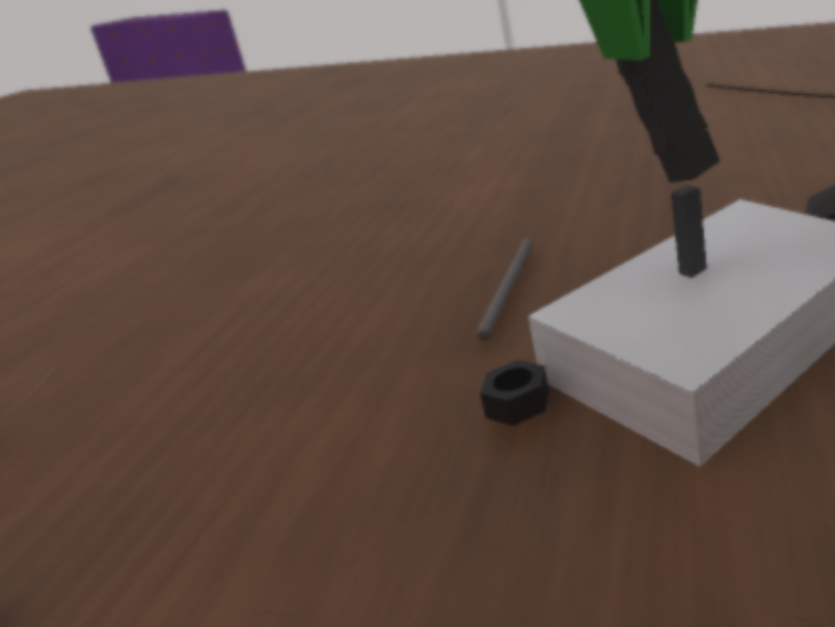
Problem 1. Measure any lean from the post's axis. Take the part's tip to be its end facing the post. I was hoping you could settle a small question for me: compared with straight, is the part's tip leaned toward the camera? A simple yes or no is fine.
Yes

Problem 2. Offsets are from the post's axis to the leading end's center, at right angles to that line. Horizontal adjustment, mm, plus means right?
-3 mm

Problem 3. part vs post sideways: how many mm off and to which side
3 mm, right

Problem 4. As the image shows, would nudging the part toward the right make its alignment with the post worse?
Yes

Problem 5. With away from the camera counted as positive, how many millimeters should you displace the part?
4 mm

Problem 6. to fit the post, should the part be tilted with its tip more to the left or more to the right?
left

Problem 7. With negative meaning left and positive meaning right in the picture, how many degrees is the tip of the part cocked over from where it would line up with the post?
17°

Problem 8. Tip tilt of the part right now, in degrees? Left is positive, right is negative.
-17°
